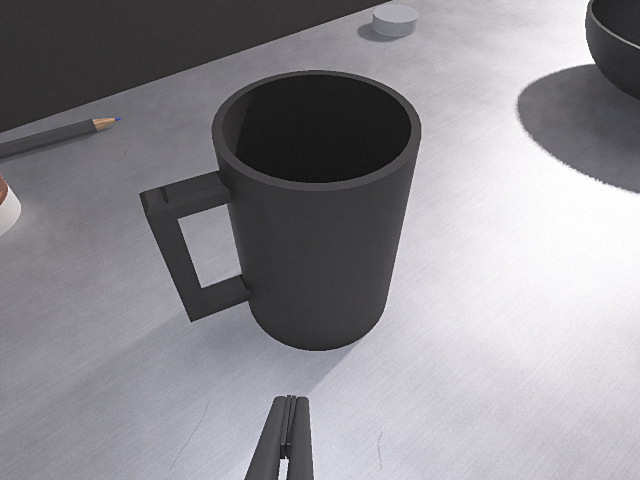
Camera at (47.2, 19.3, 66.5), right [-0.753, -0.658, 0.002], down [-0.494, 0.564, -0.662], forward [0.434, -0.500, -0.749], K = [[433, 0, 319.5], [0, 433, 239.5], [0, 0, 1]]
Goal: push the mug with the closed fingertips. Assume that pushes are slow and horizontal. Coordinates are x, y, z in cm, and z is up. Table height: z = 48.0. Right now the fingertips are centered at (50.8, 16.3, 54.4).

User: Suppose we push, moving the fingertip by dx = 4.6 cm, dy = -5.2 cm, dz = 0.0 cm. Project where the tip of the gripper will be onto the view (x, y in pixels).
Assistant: (298, 222)

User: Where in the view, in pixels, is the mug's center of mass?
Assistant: (303, 234)

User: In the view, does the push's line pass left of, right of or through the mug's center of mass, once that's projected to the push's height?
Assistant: Through it

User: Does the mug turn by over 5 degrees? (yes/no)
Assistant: no

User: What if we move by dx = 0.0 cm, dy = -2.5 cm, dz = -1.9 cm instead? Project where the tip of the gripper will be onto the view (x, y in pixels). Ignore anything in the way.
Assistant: (345, 367)
